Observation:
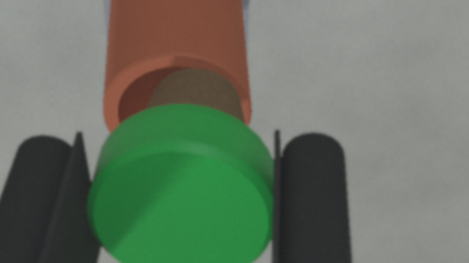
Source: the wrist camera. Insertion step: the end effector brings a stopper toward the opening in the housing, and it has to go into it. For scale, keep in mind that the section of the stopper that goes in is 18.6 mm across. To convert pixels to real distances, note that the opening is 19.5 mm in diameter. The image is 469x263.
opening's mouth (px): [177, 113]
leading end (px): [196, 106]
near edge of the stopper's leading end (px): [196, 68]
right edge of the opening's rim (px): [237, 113]
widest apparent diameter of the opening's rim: 119 px
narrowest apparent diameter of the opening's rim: 90 px
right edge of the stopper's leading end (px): [241, 107]
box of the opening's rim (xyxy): [117, 66, 236, 157]
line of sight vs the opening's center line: 40.3°
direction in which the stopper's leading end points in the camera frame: [0.00, -0.64, 0.77]
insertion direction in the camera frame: [-0.09, -0.71, 0.70]
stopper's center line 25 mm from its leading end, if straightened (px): [200, 219]
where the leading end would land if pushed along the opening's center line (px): [196, 95]
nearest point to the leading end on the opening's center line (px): [177, 124]
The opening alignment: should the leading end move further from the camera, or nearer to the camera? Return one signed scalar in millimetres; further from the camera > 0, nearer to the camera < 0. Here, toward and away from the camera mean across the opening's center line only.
3.8
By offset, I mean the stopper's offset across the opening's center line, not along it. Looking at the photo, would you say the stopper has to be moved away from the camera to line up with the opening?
Yes
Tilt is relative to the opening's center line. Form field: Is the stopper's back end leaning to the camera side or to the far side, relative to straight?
The back end leans 5.7° to the camera side.
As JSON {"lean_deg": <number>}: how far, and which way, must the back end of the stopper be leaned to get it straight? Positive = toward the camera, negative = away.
{"lean_deg": -5.7}
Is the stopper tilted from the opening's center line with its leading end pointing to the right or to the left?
right
